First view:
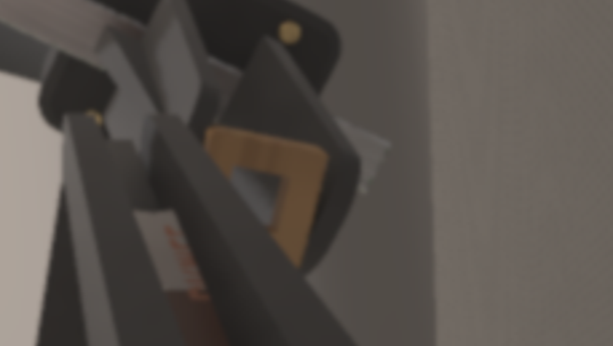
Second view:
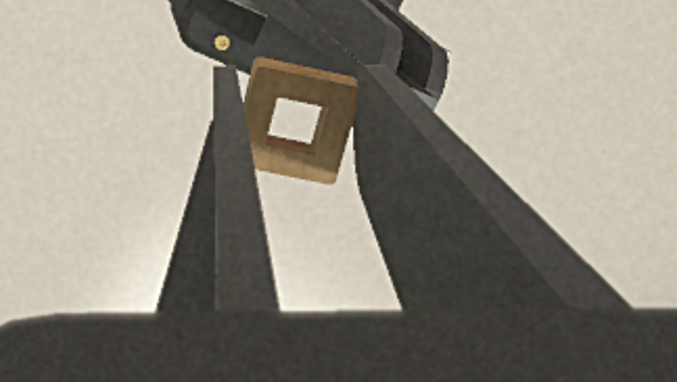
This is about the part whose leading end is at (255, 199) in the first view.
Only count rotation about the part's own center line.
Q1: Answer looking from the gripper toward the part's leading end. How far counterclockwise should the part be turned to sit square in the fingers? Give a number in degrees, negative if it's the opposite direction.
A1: 13
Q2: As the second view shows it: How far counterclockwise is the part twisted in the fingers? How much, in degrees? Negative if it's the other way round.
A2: -13
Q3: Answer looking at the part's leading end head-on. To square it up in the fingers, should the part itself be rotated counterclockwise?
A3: No
